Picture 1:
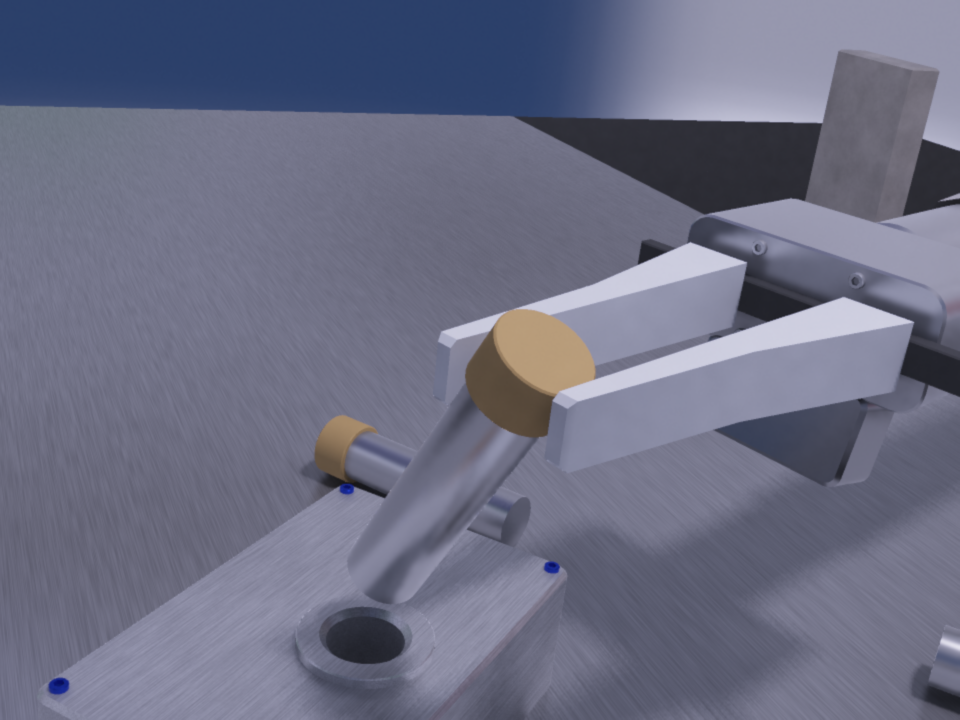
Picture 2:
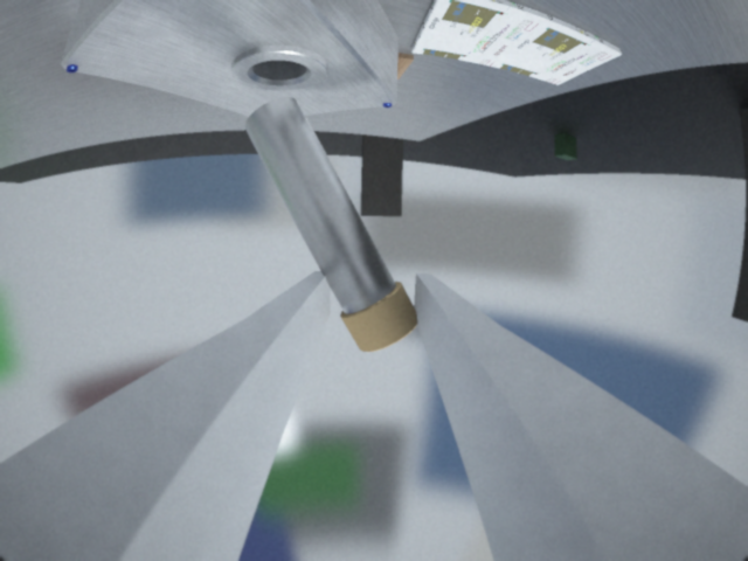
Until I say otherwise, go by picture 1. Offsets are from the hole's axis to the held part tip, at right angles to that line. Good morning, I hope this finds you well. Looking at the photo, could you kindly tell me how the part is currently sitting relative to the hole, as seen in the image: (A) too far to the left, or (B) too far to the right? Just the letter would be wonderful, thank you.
B

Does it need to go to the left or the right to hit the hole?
left

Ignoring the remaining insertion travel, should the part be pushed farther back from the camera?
No.

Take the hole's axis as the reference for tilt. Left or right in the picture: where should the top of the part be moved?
Left

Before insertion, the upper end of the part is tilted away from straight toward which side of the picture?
Right

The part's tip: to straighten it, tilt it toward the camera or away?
Toward, by 22°.

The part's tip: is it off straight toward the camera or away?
Away, by 22°.

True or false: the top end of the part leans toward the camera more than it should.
True
